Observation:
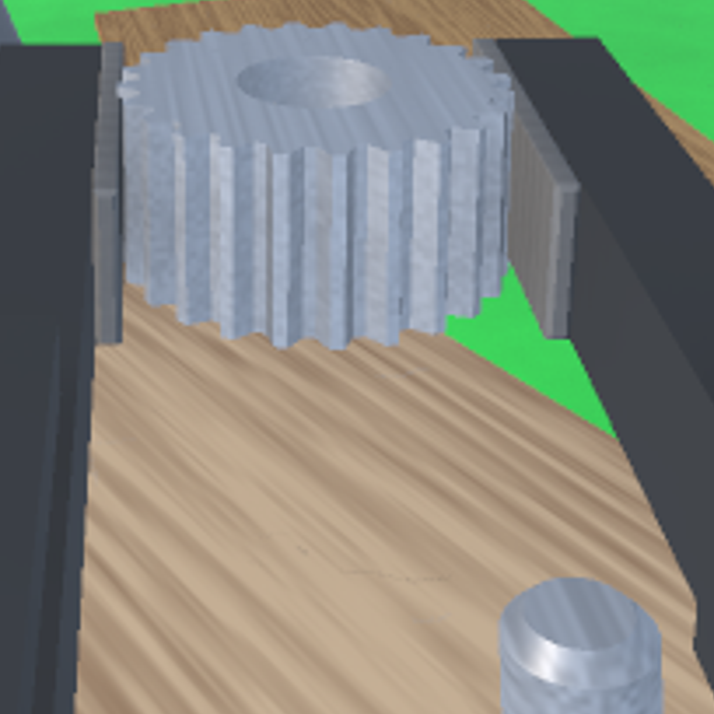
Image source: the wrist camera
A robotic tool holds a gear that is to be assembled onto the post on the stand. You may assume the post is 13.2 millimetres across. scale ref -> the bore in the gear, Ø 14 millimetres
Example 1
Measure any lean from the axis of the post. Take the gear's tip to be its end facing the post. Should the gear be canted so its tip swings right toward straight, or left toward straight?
Right
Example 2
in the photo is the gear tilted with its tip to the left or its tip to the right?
left
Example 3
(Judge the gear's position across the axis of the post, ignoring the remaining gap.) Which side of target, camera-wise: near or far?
Far.
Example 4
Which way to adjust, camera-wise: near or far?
Near.
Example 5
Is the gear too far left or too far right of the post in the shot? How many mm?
Left, 21.7 mm
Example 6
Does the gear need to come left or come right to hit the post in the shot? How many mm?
Right, 21.7 mm
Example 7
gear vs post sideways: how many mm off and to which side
21.7 mm, left
